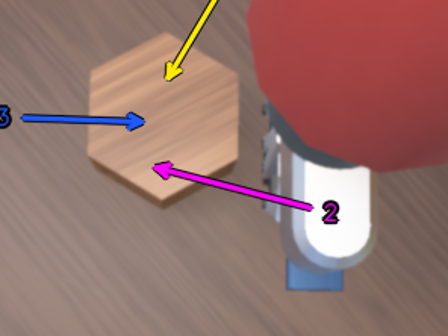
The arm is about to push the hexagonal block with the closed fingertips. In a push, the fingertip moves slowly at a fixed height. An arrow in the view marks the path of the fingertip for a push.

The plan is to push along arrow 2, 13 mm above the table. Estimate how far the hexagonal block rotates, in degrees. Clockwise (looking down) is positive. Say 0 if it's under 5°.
17
